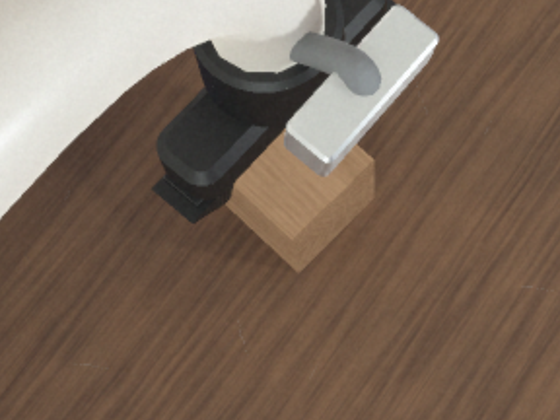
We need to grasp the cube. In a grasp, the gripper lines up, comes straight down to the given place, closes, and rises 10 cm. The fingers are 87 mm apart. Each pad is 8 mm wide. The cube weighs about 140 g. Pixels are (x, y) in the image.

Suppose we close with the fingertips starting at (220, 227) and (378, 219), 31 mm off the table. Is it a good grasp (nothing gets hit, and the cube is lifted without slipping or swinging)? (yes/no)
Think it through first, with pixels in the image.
Way in: clear.
The fingers overlap it by 31 mm from their tips.
They meet a corner or a slope.
That's too steep for friction to hold.
Answer: no
